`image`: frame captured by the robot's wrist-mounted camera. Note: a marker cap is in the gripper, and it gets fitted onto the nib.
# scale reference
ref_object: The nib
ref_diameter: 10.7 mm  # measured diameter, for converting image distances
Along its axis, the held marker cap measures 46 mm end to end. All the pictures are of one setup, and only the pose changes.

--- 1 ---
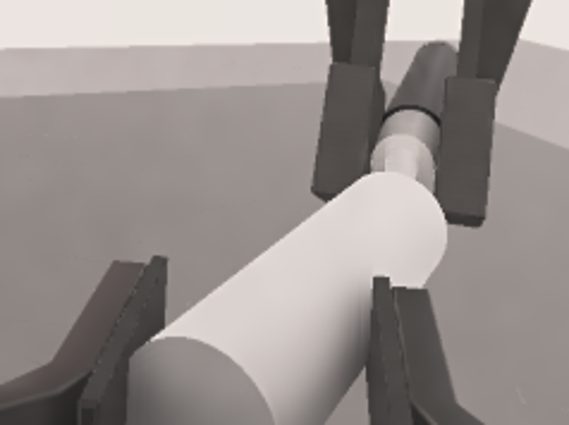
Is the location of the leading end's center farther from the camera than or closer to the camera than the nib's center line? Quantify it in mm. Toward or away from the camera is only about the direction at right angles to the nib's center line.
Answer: 0.6 mm closer
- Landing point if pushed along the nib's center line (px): [405, 184]
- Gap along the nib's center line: 16.4 mm

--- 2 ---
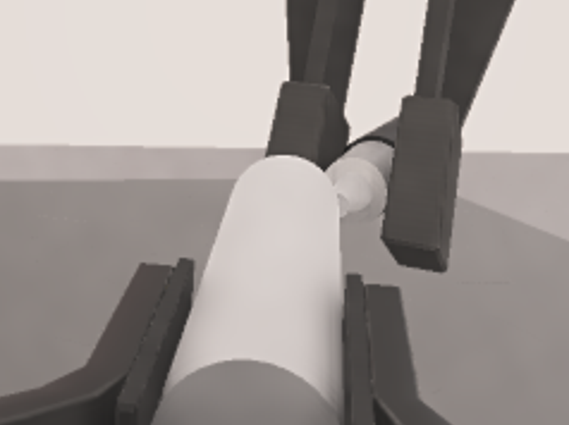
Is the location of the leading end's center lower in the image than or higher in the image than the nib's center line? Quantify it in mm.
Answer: 0.5 mm higher
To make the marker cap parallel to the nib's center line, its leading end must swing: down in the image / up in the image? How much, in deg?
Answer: 9.1° down
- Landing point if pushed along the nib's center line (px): [296, 199]
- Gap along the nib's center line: 5.3 mm

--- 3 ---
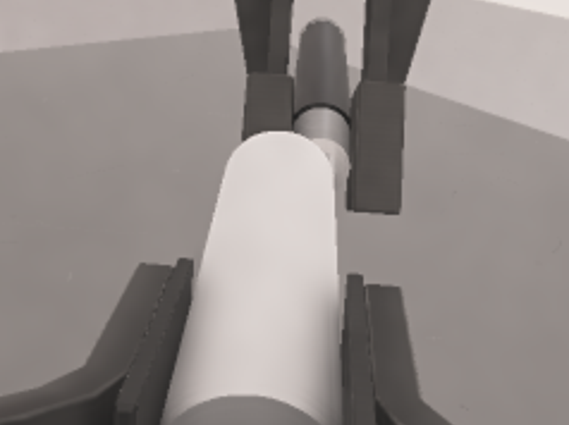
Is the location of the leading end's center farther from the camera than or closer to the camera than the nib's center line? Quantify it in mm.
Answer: 9.1 mm closer
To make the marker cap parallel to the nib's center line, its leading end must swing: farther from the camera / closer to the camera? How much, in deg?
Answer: 3.6° farther
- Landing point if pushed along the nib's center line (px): [286, 129]
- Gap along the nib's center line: 19.5 mm

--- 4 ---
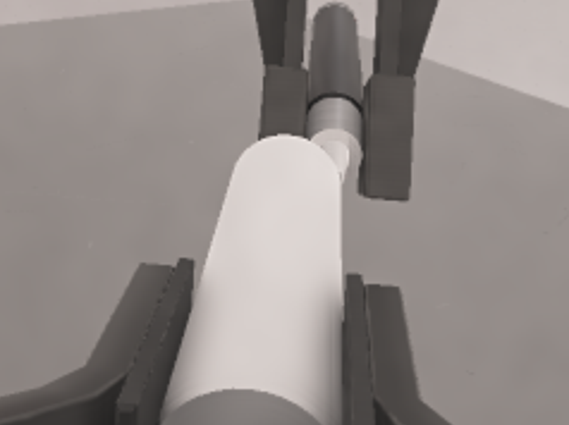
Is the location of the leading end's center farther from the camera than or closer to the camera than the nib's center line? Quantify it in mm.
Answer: 10.8 mm closer
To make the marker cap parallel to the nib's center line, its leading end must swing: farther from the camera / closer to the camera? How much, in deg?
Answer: 0.0°
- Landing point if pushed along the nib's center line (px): [296, 111]
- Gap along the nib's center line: 26.5 mm

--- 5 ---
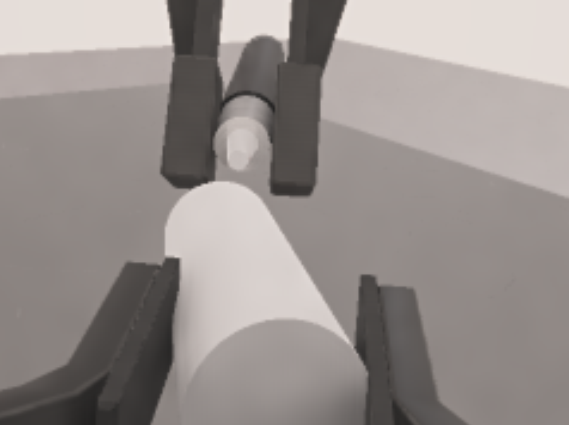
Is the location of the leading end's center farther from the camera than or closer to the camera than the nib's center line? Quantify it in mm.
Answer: 1.6 mm farther
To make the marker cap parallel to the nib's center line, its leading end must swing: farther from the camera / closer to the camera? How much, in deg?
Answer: 8.4° closer
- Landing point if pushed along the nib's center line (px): [235, 169]
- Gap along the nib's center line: 27.3 mm

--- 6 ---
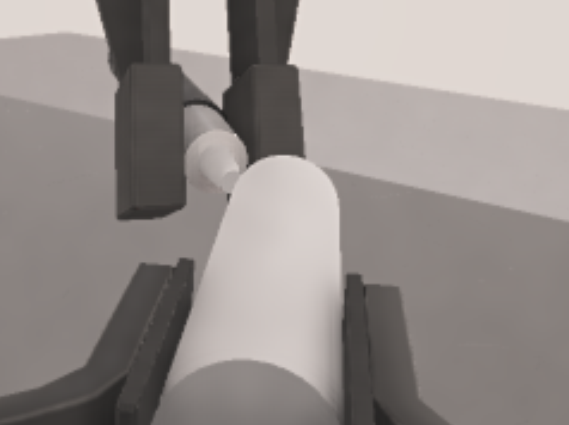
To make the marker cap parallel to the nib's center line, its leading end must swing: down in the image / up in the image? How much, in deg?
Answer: 0.7° down
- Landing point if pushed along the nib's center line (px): [260, 181]
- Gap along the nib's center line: 10.5 mm

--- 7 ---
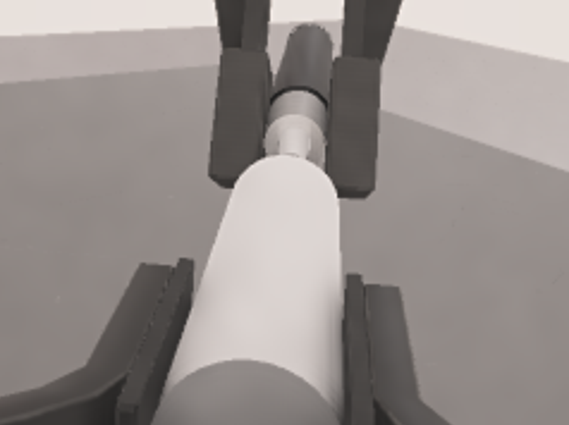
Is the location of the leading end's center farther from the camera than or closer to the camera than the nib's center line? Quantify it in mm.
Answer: 0.0 mm
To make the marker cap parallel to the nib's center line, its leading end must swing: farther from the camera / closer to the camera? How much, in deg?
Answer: 0.0°
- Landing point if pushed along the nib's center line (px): [291, 163]
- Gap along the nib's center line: 17.6 mm

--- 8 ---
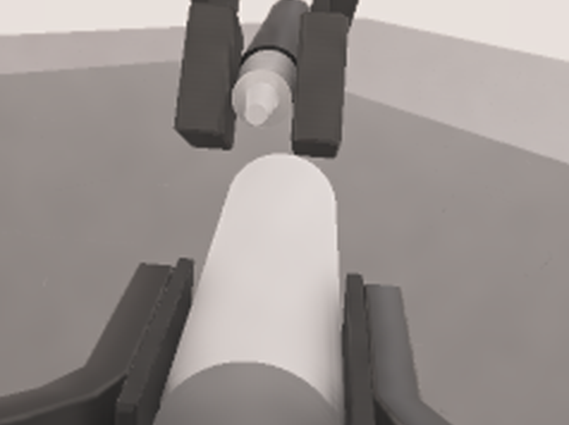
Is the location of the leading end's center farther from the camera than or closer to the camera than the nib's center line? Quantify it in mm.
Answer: 5.5 mm farther
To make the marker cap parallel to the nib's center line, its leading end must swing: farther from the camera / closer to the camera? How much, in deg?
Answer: 0.2° farther
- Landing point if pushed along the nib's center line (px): [288, 160]
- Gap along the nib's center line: 18.3 mm
